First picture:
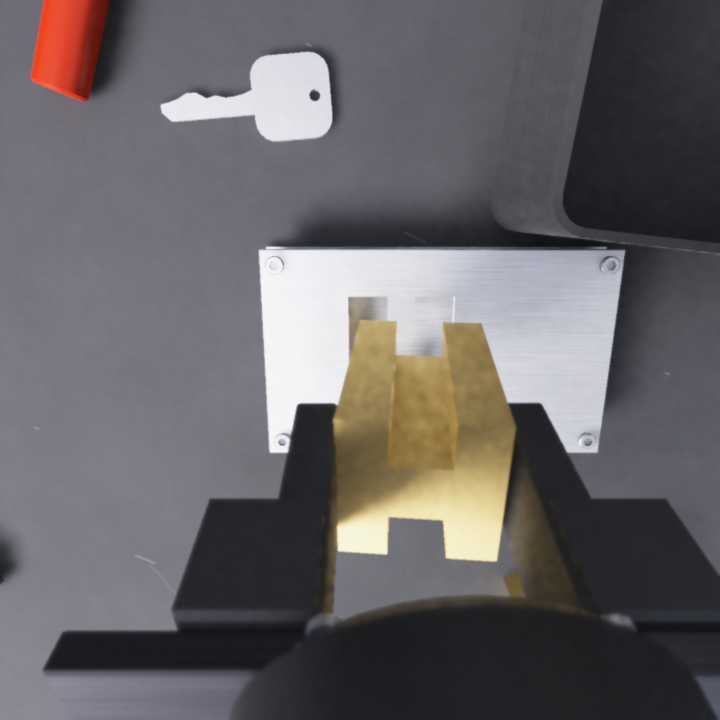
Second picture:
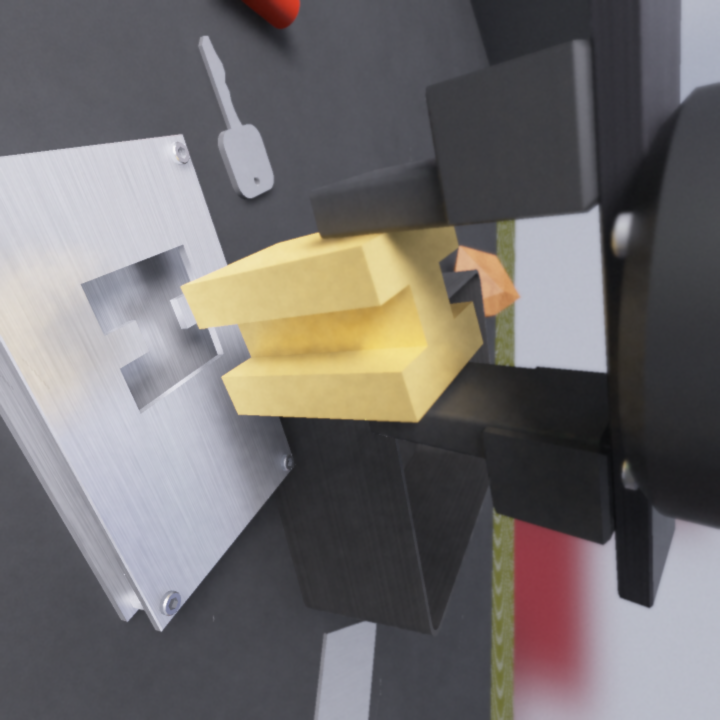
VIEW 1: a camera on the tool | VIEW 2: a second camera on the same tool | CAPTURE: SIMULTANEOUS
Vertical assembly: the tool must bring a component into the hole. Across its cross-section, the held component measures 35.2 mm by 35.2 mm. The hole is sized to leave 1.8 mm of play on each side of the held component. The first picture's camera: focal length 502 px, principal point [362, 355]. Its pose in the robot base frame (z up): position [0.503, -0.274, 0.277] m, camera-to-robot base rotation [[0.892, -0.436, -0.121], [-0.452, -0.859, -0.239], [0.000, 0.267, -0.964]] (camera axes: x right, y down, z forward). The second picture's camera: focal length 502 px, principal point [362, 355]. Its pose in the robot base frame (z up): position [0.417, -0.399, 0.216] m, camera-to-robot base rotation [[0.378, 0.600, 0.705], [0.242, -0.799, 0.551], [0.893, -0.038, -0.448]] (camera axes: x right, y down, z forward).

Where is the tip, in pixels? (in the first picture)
[417, 375]
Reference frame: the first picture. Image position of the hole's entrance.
[400, 348]
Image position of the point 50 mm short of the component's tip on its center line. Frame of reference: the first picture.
[419, 481]
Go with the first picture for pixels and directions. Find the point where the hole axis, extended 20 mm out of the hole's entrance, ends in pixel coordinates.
[404, 363]
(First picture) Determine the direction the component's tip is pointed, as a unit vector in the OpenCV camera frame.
[0.09, -0.43, 0.90]
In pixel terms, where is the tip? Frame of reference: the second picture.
[259, 324]
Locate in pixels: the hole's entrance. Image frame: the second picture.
[163, 324]
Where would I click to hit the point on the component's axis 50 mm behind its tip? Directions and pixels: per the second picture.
[416, 305]
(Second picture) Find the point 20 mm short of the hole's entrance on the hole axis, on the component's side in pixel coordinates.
[213, 319]
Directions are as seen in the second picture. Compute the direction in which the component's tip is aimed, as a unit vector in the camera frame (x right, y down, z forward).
[-0.79, 0.04, 0.61]
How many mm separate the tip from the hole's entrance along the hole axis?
34.5 mm
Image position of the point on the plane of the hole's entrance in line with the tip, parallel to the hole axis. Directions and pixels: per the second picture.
[167, 332]
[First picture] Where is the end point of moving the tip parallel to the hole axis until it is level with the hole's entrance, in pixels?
[407, 347]
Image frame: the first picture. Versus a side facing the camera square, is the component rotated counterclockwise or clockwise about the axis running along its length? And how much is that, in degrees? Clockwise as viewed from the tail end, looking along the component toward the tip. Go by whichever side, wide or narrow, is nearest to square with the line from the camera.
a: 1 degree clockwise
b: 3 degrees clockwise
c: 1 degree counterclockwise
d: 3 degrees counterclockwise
b
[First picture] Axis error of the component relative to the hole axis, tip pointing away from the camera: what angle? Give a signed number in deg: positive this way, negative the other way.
-8
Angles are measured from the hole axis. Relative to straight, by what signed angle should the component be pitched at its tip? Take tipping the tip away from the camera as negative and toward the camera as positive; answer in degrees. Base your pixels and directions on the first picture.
-8°
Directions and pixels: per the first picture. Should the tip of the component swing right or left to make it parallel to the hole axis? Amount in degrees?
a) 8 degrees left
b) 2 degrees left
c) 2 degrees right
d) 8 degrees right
a
